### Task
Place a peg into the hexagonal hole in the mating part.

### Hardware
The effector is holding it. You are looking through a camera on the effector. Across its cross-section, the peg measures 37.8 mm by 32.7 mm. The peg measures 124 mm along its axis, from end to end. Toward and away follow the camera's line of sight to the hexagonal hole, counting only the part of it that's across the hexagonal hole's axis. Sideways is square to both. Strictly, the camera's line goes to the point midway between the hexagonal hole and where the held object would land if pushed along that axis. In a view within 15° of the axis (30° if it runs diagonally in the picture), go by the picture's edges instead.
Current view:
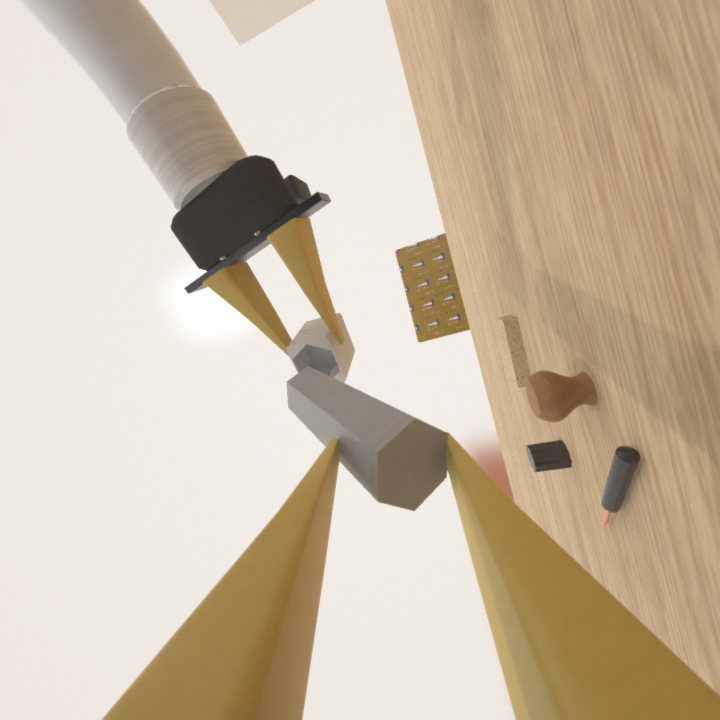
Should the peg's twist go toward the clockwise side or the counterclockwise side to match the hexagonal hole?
counterclockwise
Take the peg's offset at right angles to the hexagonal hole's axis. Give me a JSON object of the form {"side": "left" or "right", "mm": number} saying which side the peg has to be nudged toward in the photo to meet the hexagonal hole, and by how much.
{"side": "left", "mm": 3.8}
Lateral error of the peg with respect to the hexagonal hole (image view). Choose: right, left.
Right
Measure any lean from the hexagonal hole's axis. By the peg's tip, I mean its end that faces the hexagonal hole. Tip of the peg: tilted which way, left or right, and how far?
22° to the left
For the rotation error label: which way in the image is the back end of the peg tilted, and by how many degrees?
Right, 22°
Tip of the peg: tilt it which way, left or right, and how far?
22° to the right
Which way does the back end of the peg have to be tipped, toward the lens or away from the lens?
Away from the lens
